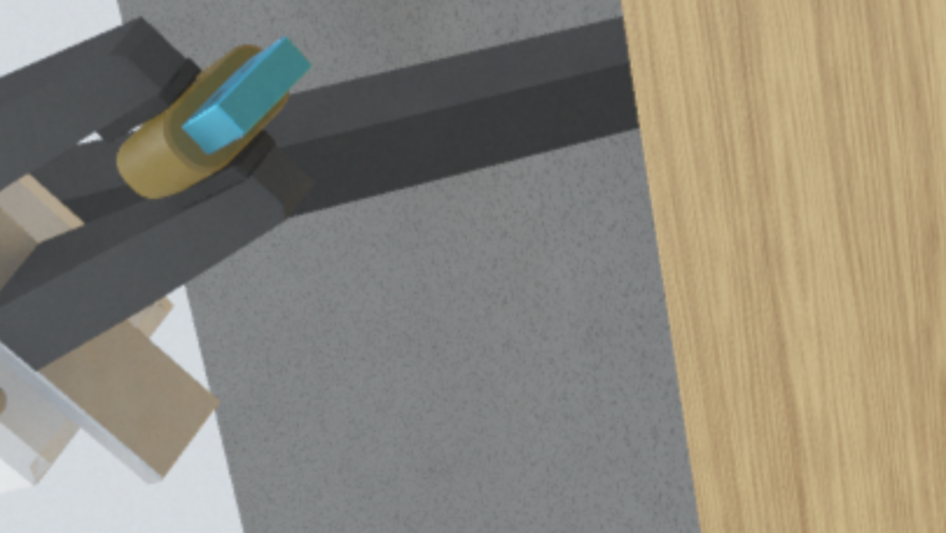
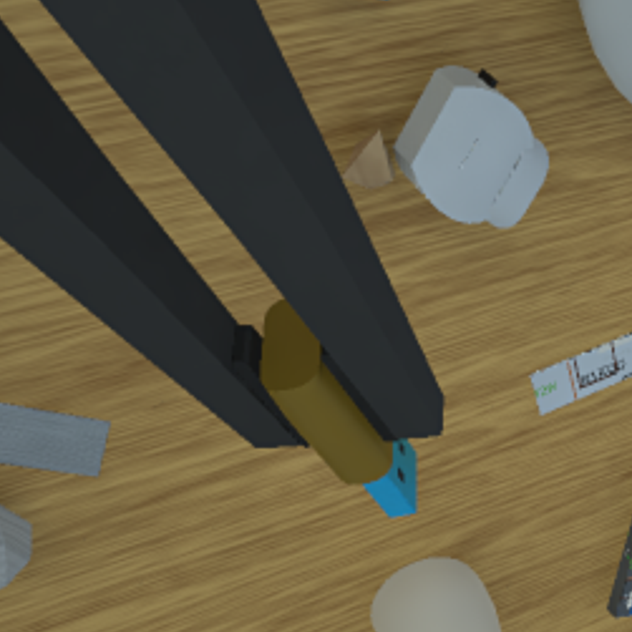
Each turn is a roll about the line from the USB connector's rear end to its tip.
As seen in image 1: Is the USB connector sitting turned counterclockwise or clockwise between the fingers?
Clockwise
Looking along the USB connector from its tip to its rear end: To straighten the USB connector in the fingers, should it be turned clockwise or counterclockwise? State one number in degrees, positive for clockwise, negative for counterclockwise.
-5.2
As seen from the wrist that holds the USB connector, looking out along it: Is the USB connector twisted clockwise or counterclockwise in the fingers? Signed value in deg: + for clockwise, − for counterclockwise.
-5.2
